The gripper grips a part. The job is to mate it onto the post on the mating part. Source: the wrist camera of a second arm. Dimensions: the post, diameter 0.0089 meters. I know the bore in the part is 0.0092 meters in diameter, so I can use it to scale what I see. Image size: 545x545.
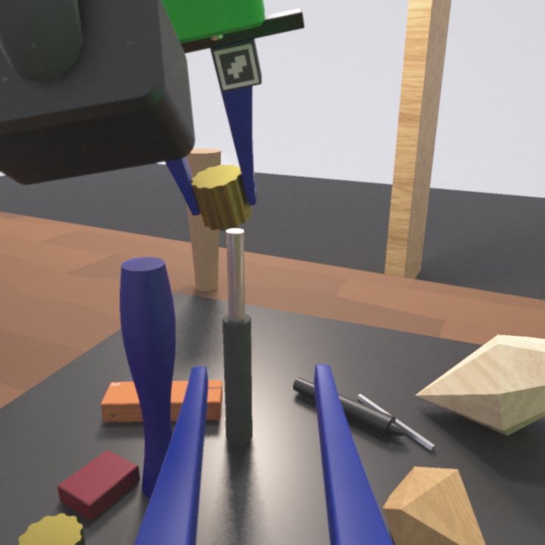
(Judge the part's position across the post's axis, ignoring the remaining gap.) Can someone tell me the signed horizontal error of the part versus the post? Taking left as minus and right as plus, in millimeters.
-3.2 mm

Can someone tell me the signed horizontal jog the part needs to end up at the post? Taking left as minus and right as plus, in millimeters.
+3.2 mm

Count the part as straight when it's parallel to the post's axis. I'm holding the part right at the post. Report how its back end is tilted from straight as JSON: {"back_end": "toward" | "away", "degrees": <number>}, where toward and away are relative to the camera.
{"back_end": "toward", "degrees": 14}

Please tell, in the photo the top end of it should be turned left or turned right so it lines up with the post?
right

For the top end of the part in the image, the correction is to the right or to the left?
right
